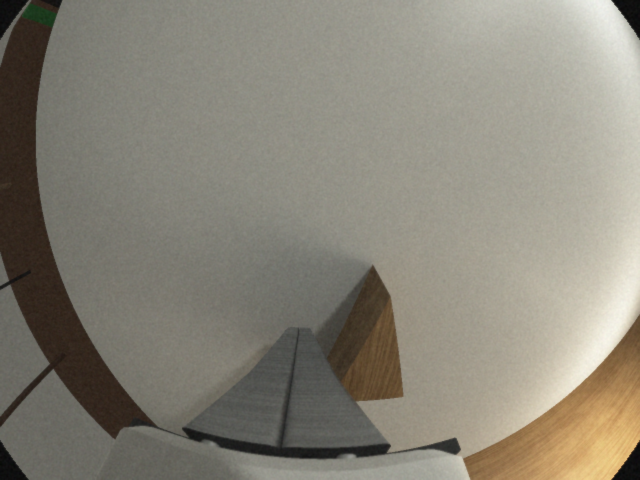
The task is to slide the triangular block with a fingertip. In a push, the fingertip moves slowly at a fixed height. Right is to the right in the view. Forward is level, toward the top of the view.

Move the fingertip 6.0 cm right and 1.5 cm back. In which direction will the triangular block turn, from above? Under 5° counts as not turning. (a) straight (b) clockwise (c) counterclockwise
b

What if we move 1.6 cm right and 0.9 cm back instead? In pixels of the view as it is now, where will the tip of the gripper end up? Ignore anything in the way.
(328, 342)

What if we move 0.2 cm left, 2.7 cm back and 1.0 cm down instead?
(300, 353)

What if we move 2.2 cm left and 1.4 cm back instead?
(262, 346)

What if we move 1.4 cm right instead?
(324, 330)
